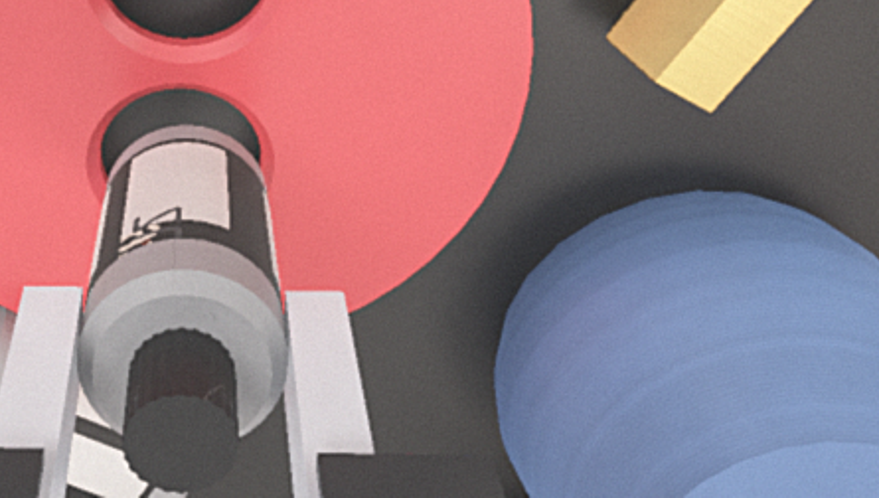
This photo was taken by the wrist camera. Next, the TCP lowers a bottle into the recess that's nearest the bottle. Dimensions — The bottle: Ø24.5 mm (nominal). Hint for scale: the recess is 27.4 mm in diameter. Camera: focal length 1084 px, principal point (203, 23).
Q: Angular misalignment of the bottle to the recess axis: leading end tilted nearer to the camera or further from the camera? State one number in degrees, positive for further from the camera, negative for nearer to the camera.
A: 8
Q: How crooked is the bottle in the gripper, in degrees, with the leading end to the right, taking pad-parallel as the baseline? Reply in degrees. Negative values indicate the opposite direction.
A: 0
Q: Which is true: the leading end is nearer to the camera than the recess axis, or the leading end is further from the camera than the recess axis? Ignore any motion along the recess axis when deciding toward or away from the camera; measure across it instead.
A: Nearer
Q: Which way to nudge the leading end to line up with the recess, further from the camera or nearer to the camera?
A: Further
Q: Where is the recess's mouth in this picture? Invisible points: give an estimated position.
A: (180, 165)
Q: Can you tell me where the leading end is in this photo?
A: (186, 194)
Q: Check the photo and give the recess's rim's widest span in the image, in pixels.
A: 164 px
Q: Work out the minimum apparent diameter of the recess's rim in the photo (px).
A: 137 px
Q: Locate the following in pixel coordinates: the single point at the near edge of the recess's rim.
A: (182, 94)
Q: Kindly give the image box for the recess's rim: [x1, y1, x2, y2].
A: [98, 94, 262, 232]
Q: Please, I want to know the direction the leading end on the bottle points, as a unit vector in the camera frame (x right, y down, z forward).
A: [0.00, -0.30, 0.95]
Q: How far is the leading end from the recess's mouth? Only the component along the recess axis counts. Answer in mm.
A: 14.0 mm
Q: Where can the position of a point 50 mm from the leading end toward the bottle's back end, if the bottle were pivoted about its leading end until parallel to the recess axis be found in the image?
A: (181, 454)
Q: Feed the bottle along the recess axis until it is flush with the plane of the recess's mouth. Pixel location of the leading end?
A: (187, 144)
